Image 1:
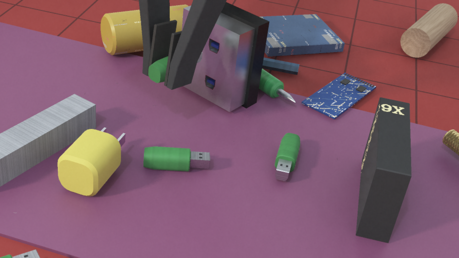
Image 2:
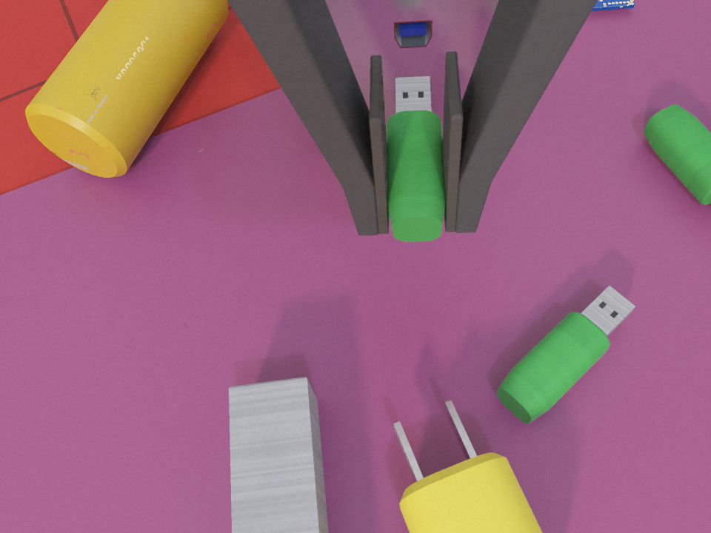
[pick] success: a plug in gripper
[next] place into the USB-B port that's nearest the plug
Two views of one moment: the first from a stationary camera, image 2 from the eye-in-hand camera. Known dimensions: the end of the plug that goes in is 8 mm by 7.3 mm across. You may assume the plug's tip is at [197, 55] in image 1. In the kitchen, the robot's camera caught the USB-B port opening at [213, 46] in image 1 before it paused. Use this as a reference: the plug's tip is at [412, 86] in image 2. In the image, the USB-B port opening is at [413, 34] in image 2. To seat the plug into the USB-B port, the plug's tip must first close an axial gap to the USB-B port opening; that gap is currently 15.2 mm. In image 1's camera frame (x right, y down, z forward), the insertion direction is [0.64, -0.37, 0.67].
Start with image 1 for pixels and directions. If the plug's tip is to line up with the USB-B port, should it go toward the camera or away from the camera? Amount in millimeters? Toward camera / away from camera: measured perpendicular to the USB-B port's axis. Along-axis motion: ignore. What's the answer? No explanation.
1 mm toward

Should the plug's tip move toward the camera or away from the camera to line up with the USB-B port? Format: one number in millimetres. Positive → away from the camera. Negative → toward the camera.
-1

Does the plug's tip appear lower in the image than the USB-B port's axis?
Yes

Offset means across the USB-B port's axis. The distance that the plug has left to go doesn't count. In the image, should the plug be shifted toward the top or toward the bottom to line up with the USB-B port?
Toward the top

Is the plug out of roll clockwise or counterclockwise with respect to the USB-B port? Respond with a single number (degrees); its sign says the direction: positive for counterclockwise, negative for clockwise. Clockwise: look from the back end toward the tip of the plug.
0.0

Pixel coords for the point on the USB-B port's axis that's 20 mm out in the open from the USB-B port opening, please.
[193, 55]

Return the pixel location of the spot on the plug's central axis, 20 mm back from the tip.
[176, 64]

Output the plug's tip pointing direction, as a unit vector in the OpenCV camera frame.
[0.64, -0.37, 0.67]

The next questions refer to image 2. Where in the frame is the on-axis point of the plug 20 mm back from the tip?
[414, 154]

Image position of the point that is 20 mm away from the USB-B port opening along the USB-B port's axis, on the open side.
[415, 97]

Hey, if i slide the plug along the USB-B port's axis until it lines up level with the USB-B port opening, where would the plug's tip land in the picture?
[411, 39]

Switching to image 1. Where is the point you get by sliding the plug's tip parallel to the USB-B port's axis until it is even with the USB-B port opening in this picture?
[213, 48]
